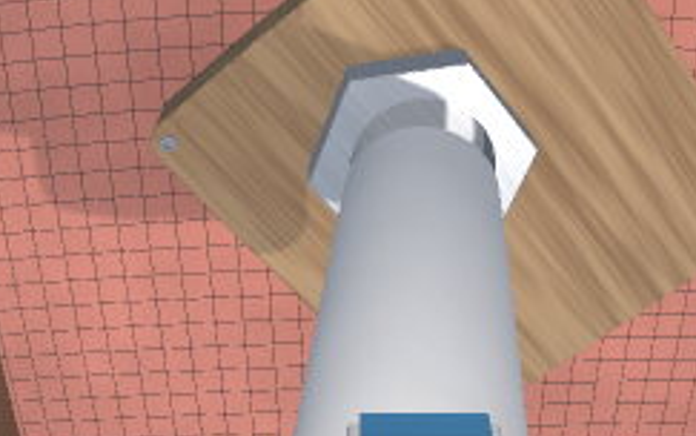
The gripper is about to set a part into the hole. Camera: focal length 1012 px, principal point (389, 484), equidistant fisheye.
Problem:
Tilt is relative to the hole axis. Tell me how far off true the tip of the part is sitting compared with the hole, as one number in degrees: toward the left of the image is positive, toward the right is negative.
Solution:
-6°

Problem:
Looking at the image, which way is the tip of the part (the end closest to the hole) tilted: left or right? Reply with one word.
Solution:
right

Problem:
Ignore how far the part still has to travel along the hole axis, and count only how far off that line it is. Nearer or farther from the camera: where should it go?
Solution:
farther

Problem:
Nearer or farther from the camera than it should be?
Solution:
nearer

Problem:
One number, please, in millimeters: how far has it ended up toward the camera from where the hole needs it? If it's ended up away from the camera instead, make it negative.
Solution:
+2.2 mm

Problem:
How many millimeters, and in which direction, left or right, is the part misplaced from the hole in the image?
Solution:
2.2 mm, left
